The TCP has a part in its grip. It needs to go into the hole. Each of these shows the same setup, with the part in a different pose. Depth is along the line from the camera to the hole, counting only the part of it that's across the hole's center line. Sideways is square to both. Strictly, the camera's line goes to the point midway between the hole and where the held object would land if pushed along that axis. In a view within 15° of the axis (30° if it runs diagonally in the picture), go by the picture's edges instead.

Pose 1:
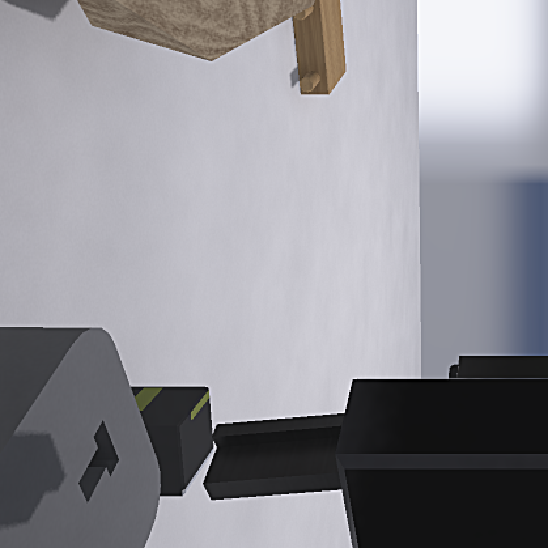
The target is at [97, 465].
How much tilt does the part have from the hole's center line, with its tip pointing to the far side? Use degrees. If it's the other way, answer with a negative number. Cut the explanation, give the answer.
6
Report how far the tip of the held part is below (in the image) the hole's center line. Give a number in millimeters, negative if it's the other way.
0.1
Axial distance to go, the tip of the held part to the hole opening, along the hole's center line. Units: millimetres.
19.2 mm

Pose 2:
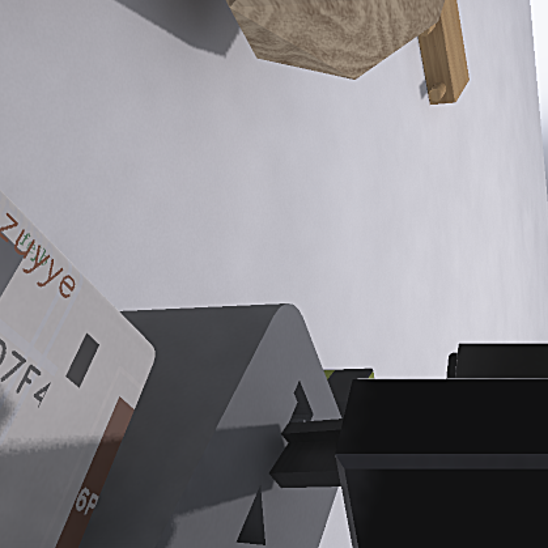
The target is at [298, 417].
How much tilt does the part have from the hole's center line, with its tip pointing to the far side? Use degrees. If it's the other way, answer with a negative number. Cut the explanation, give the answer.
21
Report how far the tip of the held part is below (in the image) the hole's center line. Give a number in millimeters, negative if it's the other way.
7.3
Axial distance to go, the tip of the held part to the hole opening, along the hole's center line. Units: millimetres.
1.7 mm

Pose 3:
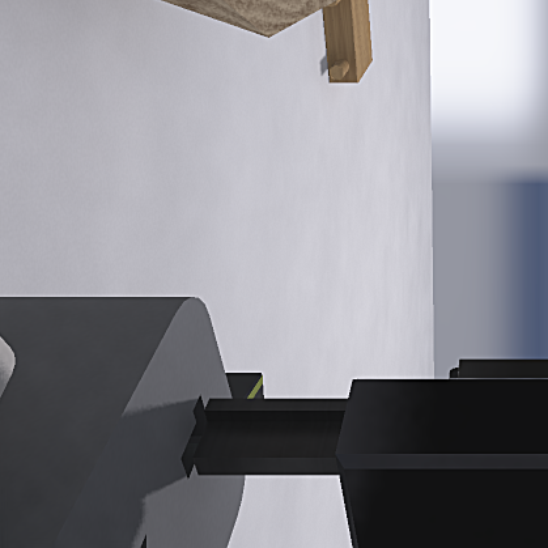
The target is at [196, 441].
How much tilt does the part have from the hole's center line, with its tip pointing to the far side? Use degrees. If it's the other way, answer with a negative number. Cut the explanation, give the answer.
0
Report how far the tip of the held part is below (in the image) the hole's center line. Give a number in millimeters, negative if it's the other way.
0.0
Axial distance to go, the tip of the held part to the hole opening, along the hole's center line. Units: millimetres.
1.4 mm

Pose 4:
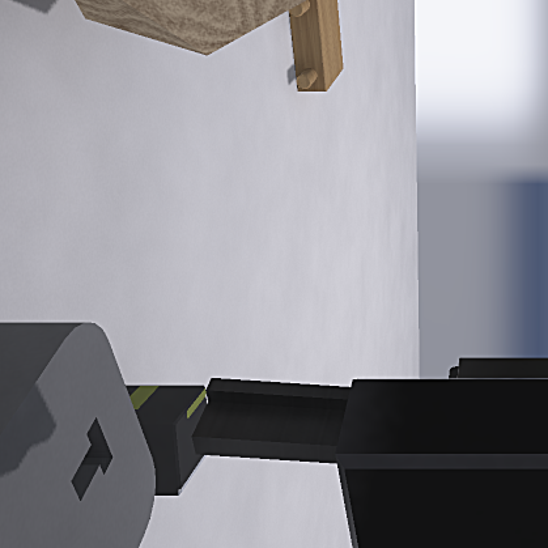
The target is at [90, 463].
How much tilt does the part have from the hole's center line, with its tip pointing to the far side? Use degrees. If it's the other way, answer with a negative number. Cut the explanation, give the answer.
-2
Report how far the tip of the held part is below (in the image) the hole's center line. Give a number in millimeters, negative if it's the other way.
-6.1
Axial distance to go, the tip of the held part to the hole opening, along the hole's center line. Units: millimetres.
18.6 mm

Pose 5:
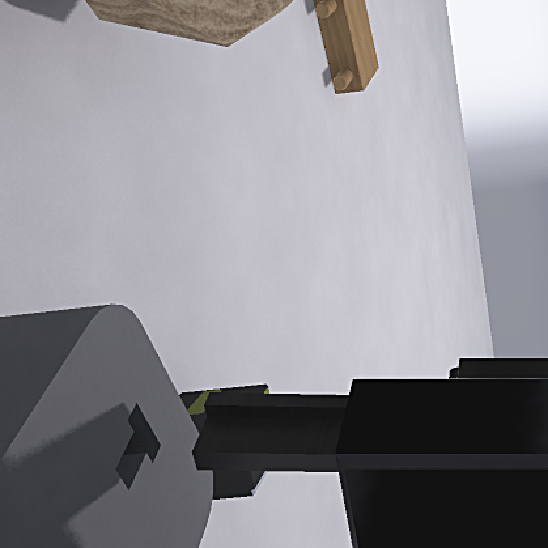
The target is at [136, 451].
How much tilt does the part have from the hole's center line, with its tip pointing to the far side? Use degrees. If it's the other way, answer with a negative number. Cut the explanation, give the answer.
-7
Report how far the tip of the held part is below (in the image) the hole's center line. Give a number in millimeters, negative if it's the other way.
-1.2
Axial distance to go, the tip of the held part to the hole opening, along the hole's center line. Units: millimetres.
9.0 mm

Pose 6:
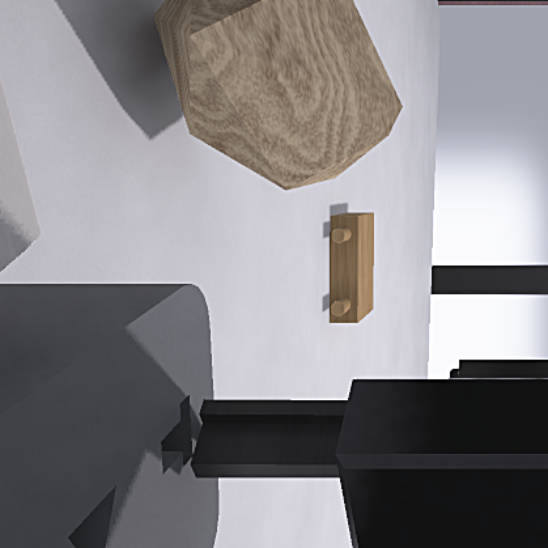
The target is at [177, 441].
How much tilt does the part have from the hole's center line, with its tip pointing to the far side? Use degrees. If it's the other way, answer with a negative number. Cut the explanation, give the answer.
-3
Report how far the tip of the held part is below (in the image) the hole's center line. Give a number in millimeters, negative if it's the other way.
0.2
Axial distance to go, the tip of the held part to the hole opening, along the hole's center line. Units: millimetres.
2.0 mm

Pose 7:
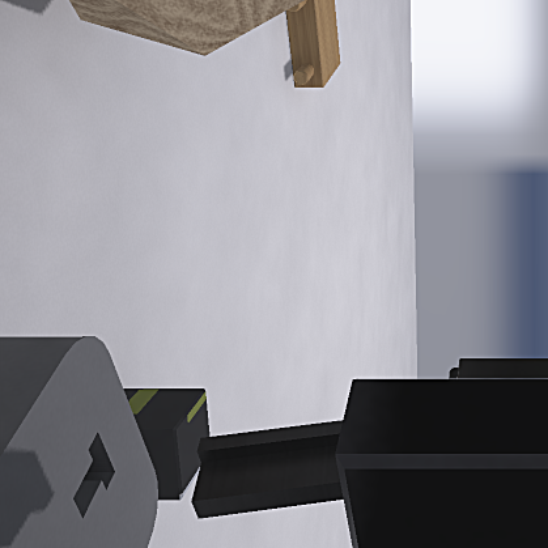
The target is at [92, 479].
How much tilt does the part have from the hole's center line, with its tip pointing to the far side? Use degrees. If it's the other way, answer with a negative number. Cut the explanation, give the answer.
-2
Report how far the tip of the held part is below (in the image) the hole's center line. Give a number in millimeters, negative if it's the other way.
0.6
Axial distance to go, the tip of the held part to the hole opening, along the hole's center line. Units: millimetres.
18.0 mm

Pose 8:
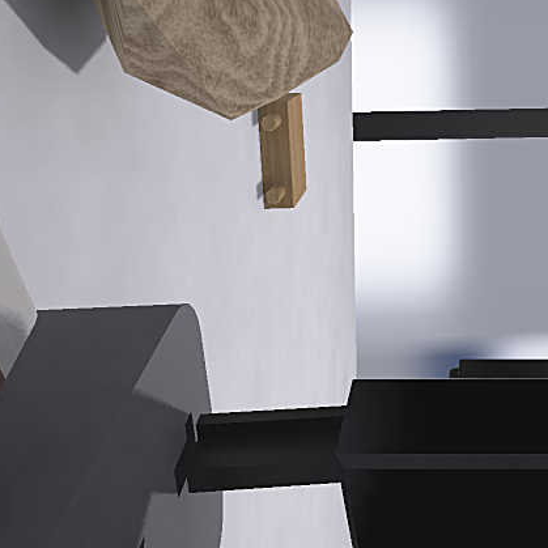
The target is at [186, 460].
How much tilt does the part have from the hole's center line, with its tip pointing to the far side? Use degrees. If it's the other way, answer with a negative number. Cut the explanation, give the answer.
0
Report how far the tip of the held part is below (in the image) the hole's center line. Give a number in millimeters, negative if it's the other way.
0.0
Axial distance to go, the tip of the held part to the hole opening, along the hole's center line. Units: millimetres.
1.3 mm
